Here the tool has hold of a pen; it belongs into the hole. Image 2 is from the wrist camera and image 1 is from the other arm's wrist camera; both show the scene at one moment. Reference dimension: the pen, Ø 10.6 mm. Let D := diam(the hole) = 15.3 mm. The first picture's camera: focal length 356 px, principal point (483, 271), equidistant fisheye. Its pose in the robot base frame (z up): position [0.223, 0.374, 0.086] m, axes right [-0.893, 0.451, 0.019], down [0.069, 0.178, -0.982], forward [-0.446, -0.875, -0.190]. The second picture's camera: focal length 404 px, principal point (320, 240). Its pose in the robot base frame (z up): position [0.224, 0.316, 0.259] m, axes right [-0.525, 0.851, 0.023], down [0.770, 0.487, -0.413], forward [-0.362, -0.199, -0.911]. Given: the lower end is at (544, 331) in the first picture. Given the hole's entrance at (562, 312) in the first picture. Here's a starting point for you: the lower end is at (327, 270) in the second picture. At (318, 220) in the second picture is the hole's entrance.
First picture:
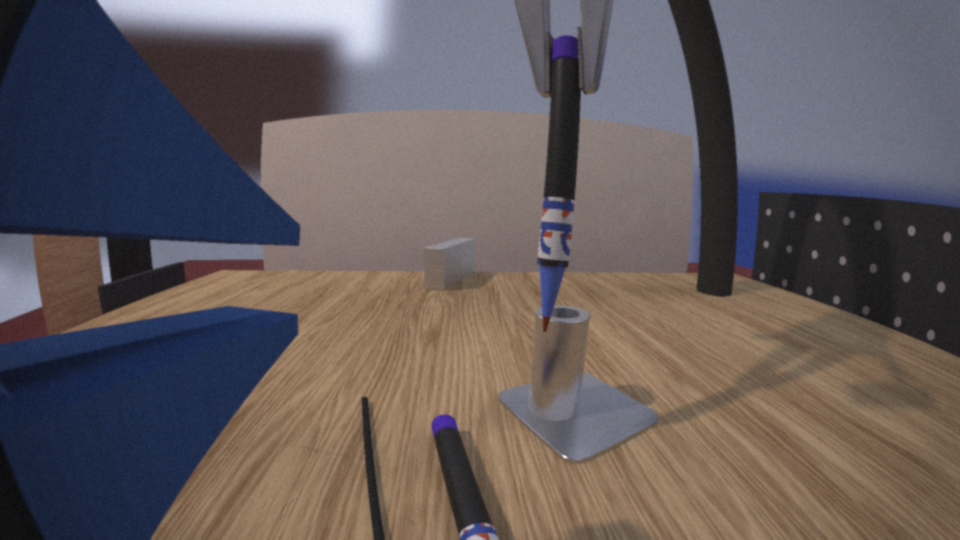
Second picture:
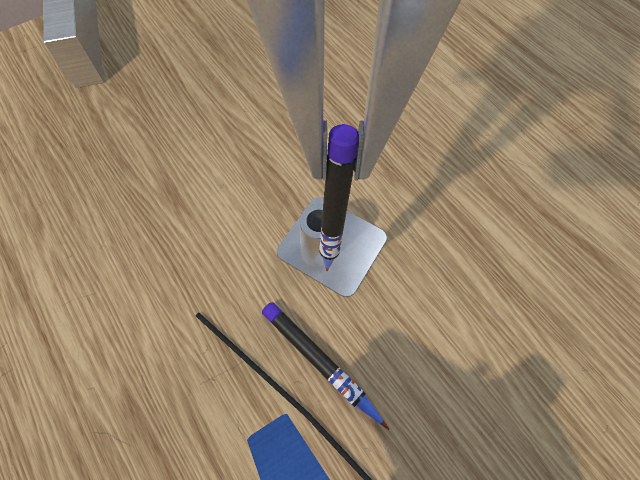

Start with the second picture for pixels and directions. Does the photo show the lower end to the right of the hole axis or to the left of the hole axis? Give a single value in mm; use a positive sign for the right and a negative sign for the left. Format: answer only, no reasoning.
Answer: 6.9
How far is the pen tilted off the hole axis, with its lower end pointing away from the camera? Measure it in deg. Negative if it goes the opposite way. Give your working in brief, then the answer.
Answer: If it were straight, the pen would be seen about 20° from end-on
It's seen about 27° from end-on
Its top leans 27 - 20 = 7° further from the camera, so its lower end points nearer to the camera
Answer: -7
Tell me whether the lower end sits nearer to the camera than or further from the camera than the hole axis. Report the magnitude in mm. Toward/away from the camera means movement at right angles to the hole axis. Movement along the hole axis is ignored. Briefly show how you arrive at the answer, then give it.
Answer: The second picture: lower end at (327, 270), hole at (318, 220)
The first picture: lower end at (544, 331), hole at (562, 312)
Let g be the gap along the axis, d the offset away from the second picture's camera, and s the offset to the right in the second picture
s ≈ 6.9 mm
In the second picture it looks -28.0 mm out along the axis: 0.46 g + 0.89 d - 0.03 s = -28.0
In the first picture it looks -7.0 mm out along the axis: 0.96 g + 0.27 d - 0.11 s = -7.0
Solving: g = 2.7 mm, d = -32.6 mm
Answer: 32.6 mm nearer
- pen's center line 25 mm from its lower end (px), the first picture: (553, 259)
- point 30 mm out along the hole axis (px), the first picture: (567, 243)
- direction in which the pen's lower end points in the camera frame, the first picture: [-0.09, 0.99, 0.11]
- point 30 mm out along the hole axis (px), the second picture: (320, 195)
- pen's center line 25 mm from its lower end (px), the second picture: (329, 248)
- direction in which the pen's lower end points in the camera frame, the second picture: [-0.04, 0.51, 0.86]
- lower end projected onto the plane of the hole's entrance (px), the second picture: (326, 272)
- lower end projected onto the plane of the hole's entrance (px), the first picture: (544, 339)
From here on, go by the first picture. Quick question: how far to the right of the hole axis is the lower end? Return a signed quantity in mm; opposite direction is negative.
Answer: -6.5
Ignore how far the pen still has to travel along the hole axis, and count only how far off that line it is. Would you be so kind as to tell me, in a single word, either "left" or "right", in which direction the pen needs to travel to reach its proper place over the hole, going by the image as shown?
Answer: right
